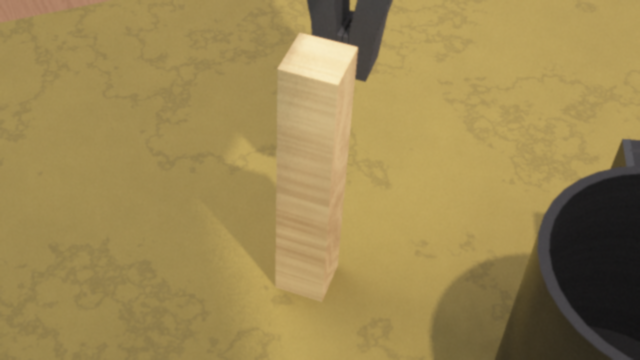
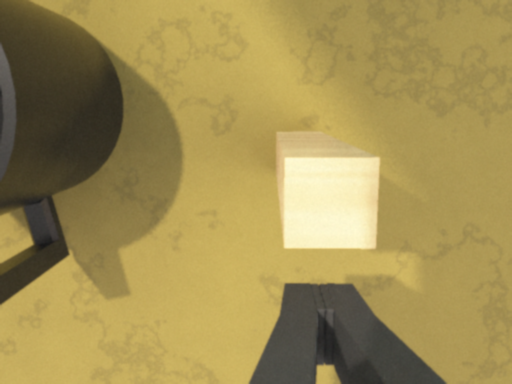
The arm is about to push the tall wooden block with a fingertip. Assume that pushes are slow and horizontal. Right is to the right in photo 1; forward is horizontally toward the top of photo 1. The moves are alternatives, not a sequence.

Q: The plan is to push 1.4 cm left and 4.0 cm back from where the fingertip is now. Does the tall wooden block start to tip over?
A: Yes

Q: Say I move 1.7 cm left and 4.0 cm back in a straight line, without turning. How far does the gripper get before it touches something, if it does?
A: About 2.2 cm

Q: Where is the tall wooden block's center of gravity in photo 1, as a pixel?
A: (311, 180)

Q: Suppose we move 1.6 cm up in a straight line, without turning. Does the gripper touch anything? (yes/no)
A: no

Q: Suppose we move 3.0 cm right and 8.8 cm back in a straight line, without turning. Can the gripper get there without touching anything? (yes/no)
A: no
